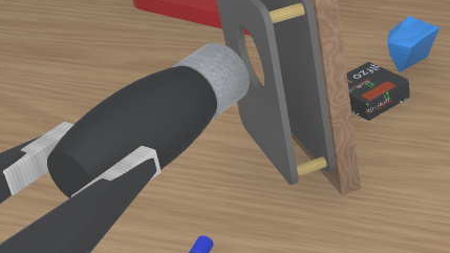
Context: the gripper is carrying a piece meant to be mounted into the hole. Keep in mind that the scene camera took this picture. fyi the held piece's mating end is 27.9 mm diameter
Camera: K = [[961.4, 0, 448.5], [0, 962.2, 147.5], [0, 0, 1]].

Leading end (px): [225, 70]
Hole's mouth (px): [250, 58]
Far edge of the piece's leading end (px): [208, 79]
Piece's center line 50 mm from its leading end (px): [146, 125]
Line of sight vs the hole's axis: 76 degrees
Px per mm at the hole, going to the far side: 0.6
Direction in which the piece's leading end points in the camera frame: [0.47, -0.51, 0.72]
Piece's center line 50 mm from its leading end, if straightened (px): [112, 104]
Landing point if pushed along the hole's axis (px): [251, 62]
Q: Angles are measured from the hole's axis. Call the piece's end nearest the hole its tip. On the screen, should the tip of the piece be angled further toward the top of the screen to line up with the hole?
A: No
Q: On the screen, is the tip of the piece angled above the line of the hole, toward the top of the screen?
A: Yes
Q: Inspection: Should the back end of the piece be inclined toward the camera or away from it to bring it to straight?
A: The back end should be inclined 28° away from the camera.
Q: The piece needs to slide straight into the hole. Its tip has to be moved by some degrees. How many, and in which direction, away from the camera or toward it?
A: 28 degrees, toward the camera.
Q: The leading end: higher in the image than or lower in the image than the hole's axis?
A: Lower
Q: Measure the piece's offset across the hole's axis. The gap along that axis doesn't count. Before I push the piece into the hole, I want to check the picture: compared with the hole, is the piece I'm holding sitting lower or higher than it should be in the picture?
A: lower
